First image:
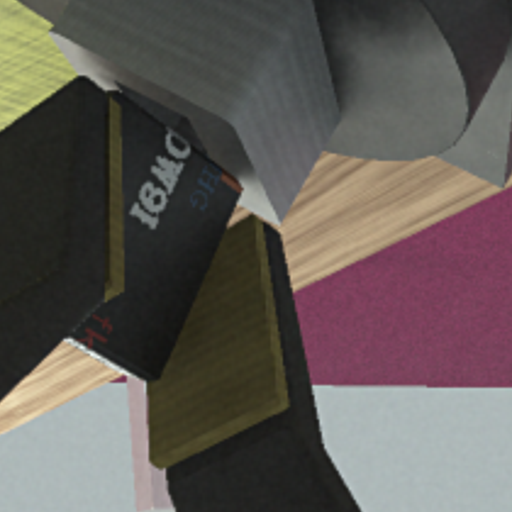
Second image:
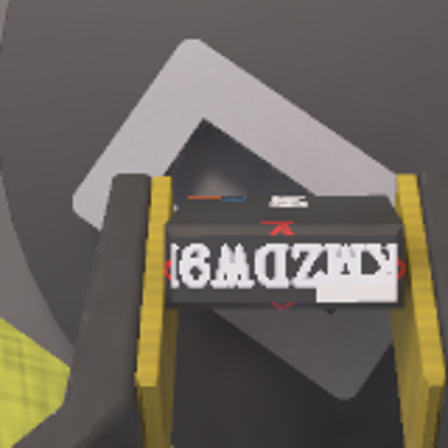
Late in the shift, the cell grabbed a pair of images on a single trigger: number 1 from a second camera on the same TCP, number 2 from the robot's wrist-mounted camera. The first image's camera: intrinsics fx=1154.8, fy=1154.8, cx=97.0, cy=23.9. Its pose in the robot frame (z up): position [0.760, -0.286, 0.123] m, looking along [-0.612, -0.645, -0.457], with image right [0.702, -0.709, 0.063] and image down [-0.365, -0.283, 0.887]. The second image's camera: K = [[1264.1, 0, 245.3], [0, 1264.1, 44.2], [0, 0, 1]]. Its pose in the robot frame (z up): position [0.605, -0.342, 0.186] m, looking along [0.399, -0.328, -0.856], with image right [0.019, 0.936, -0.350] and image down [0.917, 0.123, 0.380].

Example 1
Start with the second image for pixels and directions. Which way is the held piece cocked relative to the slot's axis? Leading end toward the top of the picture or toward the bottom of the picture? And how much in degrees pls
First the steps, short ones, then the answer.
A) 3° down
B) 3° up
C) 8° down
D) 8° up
Leading end at (287, 229)
20 mm back along its center line: (284, 259)
If it were straight, that would be at (292, 230)
The difference has a component of 28.9 px toward the bottom of the picture
At about 10.77 px/mm, that's 28.9 / 10.77 = 2.7 mm
Its back end leans asin(2.7 / 20) = 8° that way, so its leading end points toward the top of the picture
=> D

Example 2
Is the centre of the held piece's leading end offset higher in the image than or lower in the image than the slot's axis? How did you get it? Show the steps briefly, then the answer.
Leading end at (287, 229), slot at (266, 215)
Gap along the axis ≈ 0.9 mm
Pushed straight in, it lands at (287, 229)
Its miss has a component of 14.1 px toward the bottom of the picture
Scale that way ≈ 9.13 px/mm
Offset = 14.1 / 9.13 = 1.5 mm
=> Lower

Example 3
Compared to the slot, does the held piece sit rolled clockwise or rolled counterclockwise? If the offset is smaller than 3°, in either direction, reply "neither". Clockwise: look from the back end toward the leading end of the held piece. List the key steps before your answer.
Across its leading end, its midline runs from (196, 229) to (379, 229)
Matched to the slot, that would run from (212, 177) to (363, 281)
So it's rolled about 35° counterclockwise
=> Counterclockwise

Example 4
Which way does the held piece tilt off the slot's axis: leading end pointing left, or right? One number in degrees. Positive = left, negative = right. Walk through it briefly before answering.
Leading end at (287, 229)
20 mm back along its center line: (284, 259)
If it were straight, that would be at (292, 230)
The difference has a component of 8.1 px left
At about 10.64 px/mm, that's 8.1 / 10.64 = 0.8 mm
Its back end leans asin(0.8 / 20) = 2° that way, so its leading end points right
=> -2
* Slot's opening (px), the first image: (172, 136)
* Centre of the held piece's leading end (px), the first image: (163, 134)
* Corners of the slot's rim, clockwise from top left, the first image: (112, 79), (187, 117), (226, 186), (160, 151)
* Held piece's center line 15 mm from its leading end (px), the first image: (107, 252)
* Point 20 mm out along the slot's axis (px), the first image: (81, 284)
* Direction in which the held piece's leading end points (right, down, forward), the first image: [0.43, -0.84, 0.33]
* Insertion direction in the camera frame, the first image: [0.53, -0.81, 0.24]
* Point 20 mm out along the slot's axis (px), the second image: (268, 213)
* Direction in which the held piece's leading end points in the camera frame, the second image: [0.05, 0.01, 1.00]
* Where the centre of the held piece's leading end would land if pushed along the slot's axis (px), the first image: (167, 127)
